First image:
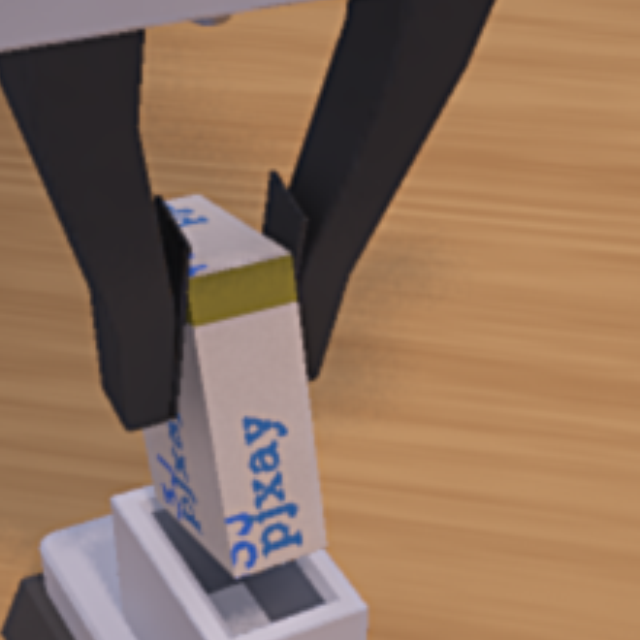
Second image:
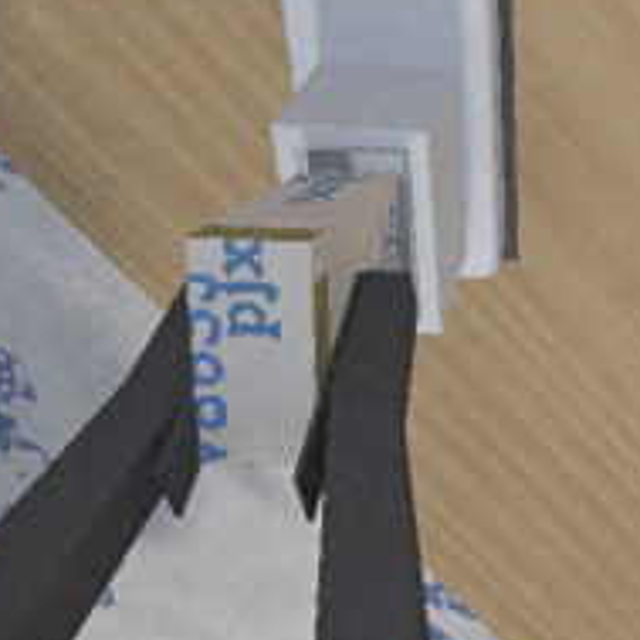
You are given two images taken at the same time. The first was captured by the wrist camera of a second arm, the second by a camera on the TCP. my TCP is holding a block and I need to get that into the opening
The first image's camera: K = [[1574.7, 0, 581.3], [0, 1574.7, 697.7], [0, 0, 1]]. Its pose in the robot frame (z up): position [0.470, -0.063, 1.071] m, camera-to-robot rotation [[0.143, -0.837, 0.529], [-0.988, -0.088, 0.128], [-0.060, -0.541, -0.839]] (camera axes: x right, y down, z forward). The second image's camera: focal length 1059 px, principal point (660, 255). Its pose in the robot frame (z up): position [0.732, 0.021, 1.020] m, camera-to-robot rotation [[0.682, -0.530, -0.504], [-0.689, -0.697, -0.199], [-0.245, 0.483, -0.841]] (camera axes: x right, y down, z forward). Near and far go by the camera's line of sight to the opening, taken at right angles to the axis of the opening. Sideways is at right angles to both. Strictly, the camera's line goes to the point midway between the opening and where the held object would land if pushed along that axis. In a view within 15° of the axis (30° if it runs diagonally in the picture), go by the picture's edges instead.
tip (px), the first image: (239, 525)
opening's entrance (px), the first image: (237, 550)
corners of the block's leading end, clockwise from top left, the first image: (160, 501), (242, 476), (323, 549), (237, 578)
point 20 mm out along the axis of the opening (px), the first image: (234, 451)
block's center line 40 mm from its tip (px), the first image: (199, 268)
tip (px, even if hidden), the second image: (351, 260)
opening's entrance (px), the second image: (360, 236)
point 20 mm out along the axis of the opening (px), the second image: (327, 301)
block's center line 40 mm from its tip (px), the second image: (266, 342)
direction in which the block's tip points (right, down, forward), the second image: [-0.02, -0.25, 0.97]
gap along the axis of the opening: 0.63 cm
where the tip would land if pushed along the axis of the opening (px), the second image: (361, 241)
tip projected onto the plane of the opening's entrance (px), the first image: (240, 554)

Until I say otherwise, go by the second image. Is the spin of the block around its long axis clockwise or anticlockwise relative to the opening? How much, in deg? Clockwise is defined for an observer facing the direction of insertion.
0.0°

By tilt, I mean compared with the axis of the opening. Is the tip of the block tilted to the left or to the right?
The tip is tilted to the right.

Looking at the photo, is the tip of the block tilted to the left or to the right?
To the right.

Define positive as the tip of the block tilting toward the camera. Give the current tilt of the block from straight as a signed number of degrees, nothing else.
-14.4

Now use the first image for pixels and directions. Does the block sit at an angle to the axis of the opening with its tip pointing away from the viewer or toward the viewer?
toward

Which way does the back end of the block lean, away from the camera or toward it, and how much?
Away from the camera, 14.7 degrees.
